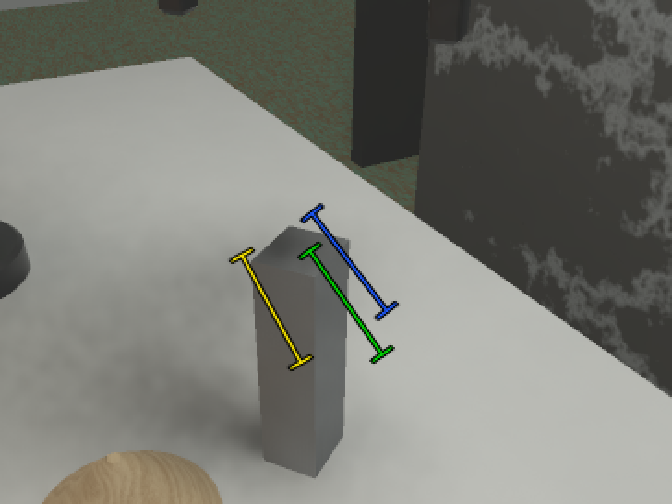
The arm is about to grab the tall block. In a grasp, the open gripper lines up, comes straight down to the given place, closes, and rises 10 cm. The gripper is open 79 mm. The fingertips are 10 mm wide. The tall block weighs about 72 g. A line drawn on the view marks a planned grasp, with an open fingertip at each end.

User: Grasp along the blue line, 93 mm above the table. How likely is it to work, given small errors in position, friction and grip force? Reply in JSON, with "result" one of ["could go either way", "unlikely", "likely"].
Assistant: {"result": "unlikely"}
